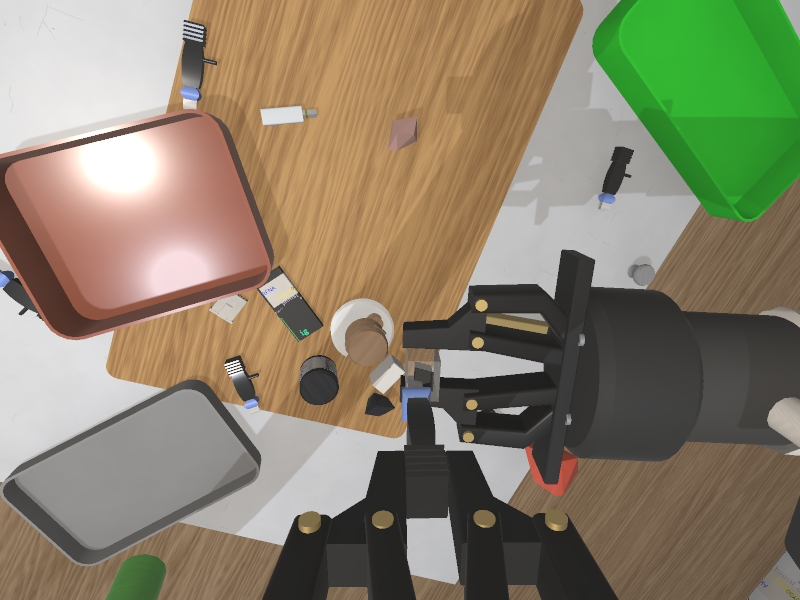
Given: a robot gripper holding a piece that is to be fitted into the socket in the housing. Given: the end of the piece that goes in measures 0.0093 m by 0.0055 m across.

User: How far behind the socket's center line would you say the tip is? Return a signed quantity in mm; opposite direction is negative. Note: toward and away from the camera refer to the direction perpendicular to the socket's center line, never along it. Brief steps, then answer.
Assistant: Tip at x=414, y=389, socket at x=423, y=381
Gap along the axis ≈ 0.6 mm
Pushed straight in, it lands at x=414, y=388
Its miss has a component of 5.8 px away from the viewer
Scale that way ≈ 2.42 px/mm
Offset = 5.8 / 2.42 = 2.4 mm
Answer: 2.4

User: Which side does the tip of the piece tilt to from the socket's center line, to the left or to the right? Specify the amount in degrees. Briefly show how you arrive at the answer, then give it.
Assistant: Tip at x=414, y=389
50 mm back along its center line: x=424, y=476
If it were straight, that would be at x=422, y=474
The difference has a component of 2.0 px to the right
At about 3.71 px/mm, that's 2.0 / 3.71 = 0.5 mm
Its back end leans asin(0.5 / 50) = 1° that way, so its tip points to the left
Answer: left, 1°

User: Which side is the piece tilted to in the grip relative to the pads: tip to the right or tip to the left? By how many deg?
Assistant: left, 1°
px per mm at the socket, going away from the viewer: 2.4
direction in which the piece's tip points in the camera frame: [-0.04, -0.29, 0.96]
